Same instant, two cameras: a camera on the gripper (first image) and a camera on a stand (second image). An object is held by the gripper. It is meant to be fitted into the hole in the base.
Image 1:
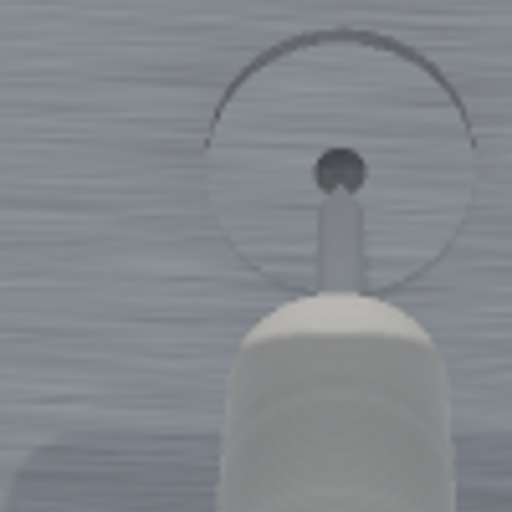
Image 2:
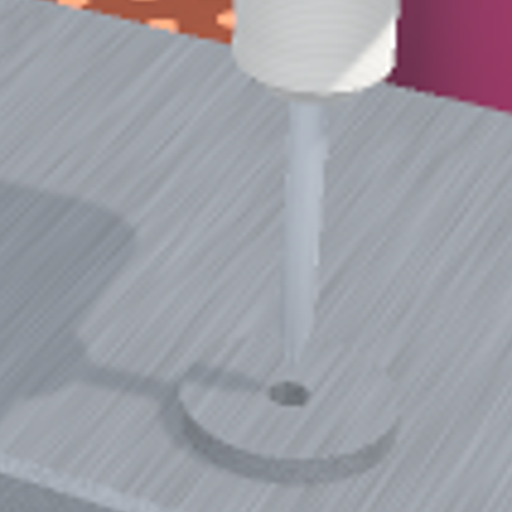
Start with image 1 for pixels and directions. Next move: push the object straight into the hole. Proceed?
Yes. It's lined up and straight, so guide it straight in.
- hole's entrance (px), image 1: (340, 172)
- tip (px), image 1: (340, 186)
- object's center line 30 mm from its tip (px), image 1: (337, 423)
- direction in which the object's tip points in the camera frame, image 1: [0.02, -0.56, 0.83]
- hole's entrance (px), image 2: (289, 394)
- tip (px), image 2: (292, 368)
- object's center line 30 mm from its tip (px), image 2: (315, 15)
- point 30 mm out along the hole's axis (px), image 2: (310, 46)
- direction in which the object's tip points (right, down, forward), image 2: [0.00, 0.91, 0.41]
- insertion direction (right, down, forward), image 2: [0.01, 0.91, 0.42]
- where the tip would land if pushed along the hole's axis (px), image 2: (290, 394)
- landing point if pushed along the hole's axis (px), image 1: (340, 170)
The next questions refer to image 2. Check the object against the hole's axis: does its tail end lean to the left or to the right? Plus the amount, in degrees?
0 deg
